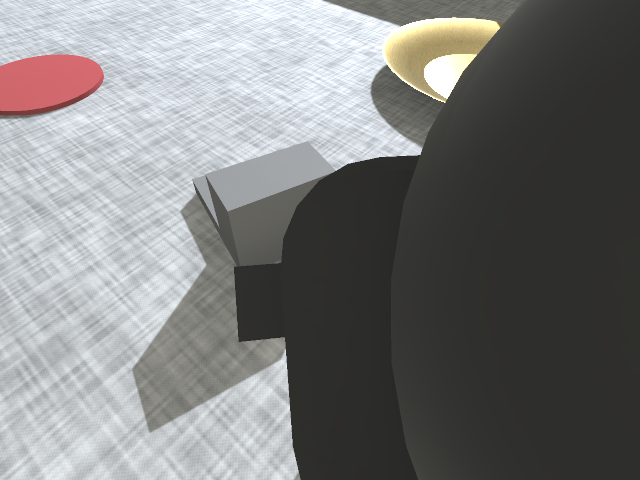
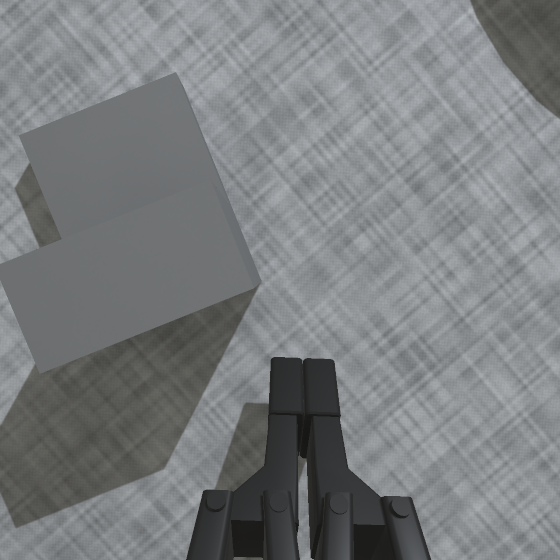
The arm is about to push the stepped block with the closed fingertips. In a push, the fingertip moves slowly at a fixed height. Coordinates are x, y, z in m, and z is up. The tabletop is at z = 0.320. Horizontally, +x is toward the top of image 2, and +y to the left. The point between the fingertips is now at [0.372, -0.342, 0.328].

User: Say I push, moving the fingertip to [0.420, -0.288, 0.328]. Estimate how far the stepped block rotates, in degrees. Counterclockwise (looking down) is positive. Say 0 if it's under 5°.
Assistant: 0
